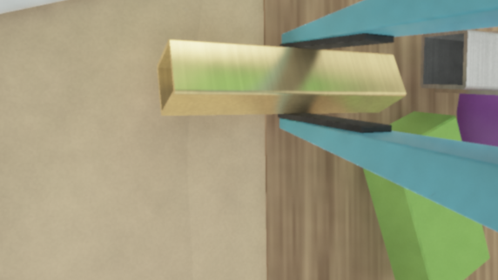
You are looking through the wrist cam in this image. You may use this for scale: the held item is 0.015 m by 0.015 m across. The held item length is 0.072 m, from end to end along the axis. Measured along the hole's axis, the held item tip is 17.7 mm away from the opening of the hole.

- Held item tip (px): (384, 83)
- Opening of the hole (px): (442, 59)
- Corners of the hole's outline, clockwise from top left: (424, 37), (464, 33), (462, 85), (423, 84)
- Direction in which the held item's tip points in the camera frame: [0.88, 0.02, 0.47]
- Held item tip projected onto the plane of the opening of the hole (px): (423, 85)
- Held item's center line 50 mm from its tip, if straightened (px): (245, 79)
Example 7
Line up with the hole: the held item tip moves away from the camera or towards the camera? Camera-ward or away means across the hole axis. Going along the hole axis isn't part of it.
Towards
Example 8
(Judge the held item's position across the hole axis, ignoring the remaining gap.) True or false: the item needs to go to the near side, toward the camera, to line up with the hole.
True
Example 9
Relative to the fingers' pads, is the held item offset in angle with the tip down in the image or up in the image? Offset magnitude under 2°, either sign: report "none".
none
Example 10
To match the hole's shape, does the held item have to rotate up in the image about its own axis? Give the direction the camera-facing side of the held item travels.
No
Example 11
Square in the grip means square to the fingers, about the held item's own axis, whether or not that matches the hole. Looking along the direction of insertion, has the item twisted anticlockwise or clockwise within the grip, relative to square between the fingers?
anticlockwise
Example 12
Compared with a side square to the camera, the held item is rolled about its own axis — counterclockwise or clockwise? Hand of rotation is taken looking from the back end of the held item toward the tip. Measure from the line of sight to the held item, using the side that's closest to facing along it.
Counterclockwise
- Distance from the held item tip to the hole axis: 11.7 mm
